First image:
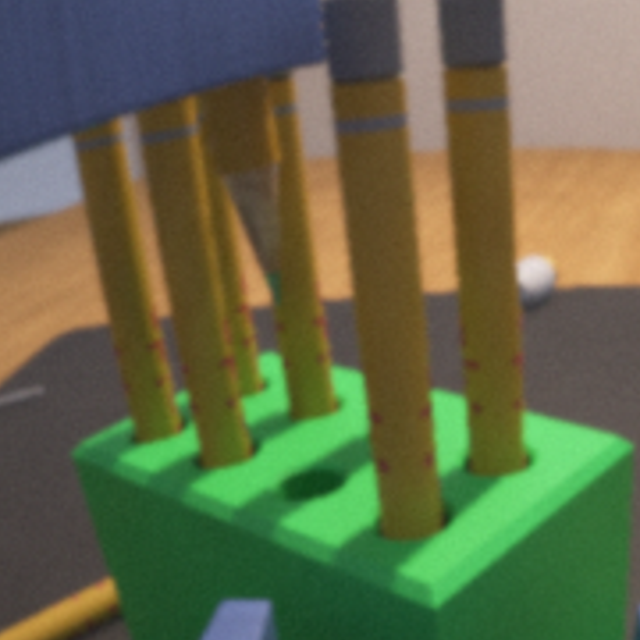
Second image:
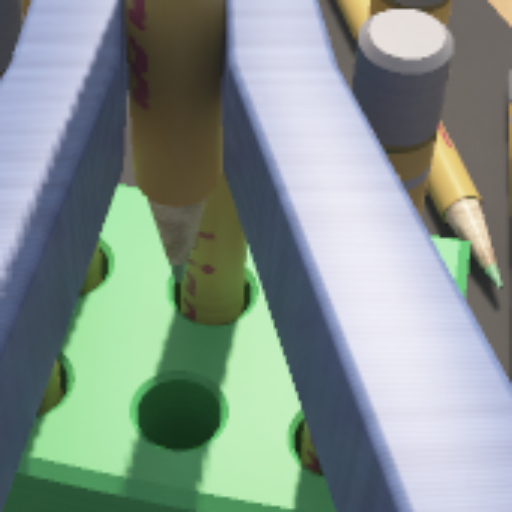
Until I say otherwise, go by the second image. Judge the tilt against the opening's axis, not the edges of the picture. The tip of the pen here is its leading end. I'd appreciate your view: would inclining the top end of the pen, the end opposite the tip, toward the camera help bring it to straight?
No

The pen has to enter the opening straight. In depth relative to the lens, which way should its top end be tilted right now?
Away from the lens

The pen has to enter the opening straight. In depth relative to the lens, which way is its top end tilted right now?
Toward the lens
